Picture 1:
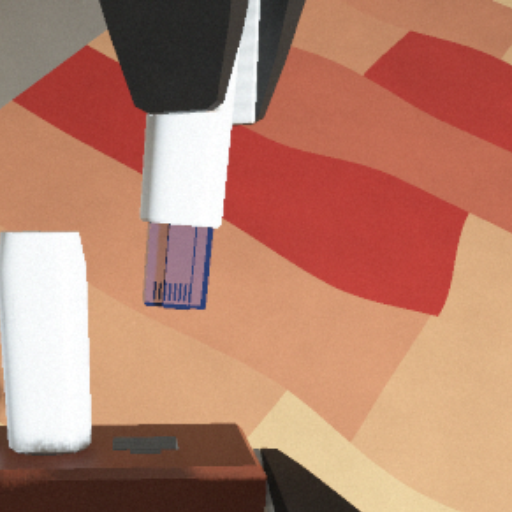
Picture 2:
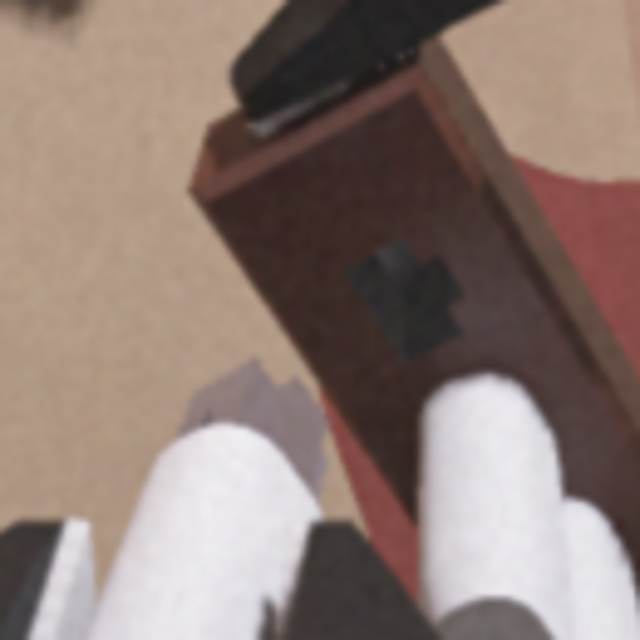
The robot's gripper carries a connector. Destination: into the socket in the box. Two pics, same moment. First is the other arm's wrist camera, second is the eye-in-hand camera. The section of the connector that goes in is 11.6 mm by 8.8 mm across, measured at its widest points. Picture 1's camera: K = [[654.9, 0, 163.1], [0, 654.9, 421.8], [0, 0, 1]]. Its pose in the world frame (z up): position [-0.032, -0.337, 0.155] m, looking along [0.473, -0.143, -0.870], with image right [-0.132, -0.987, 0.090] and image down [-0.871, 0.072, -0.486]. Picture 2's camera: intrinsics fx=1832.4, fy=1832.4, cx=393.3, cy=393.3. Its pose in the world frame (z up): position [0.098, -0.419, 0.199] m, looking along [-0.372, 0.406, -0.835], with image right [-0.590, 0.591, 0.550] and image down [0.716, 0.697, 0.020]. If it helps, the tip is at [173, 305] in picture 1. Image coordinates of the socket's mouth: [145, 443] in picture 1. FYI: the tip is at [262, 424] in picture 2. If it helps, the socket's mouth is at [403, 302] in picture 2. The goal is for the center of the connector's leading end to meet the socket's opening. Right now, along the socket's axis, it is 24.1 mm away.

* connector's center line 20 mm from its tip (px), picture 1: [182, 196]
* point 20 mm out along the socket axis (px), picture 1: [144, 337]
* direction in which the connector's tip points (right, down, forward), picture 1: [-0.08, 0.95, 0.29]
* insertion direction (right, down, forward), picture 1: [0.00, 0.95, 0.31]
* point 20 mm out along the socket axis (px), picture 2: [400, 399]
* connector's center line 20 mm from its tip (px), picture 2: [228, 537]
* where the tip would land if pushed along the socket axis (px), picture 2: [281, 305]
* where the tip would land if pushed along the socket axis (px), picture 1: [172, 424]
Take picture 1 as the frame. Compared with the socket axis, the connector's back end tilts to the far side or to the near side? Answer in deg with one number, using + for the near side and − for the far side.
-1
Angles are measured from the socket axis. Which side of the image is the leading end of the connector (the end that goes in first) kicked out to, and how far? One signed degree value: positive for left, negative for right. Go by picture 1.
4°
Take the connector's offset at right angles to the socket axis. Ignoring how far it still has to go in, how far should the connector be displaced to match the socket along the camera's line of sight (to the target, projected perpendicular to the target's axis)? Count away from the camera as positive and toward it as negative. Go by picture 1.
-11.1 mm
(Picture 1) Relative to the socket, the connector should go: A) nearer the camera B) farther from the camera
A
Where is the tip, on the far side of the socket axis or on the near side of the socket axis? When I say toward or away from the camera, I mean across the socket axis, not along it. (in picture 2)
far side
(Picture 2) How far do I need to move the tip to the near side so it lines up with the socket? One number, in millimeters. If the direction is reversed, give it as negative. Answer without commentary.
+1.6
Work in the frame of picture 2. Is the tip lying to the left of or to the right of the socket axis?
left
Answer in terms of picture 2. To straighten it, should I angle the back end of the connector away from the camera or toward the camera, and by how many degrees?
Away from the camera, 3 degrees
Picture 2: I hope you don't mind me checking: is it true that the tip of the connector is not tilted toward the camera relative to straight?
Yes
